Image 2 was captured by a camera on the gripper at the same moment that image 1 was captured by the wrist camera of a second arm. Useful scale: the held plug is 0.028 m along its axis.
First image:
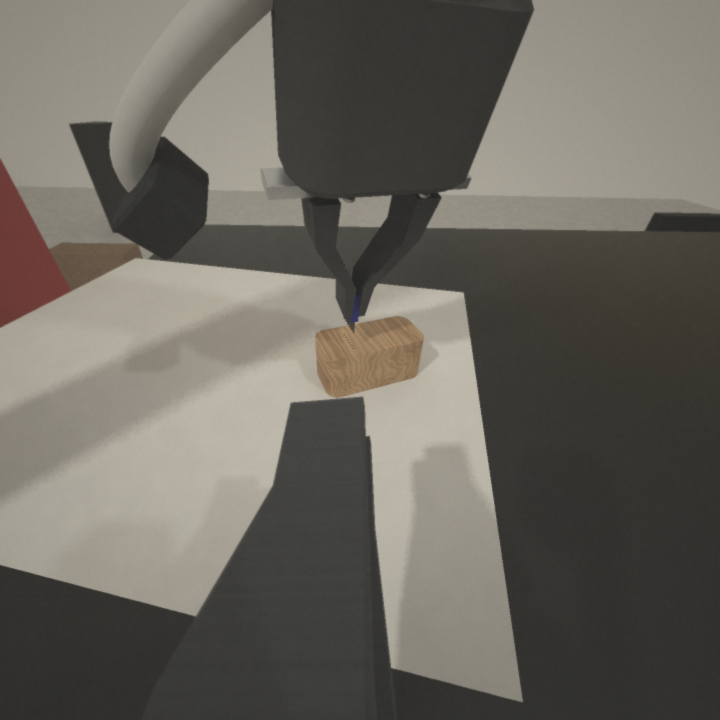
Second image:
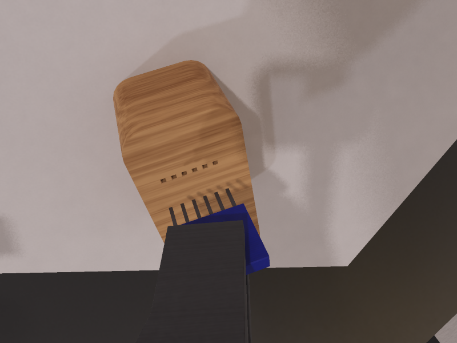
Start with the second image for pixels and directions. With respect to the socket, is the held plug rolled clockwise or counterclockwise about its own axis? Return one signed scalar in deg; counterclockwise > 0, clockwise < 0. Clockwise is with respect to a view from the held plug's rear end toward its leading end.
-1.7
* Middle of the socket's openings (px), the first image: (348, 341)
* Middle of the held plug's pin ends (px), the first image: (348, 325)
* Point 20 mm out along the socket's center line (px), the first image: (349, 315)
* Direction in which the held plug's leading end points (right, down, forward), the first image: [-0.02, 0.79, 0.61]
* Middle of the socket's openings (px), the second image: (189, 172)
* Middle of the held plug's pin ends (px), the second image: (199, 198)
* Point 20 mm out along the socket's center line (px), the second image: (206, 216)
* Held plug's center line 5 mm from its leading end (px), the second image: (203, 210)
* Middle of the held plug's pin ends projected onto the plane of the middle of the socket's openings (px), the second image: (189, 172)
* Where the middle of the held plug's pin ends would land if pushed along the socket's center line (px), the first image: (348, 341)

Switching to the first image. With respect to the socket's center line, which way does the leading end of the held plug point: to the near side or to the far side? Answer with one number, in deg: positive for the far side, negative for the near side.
0.0
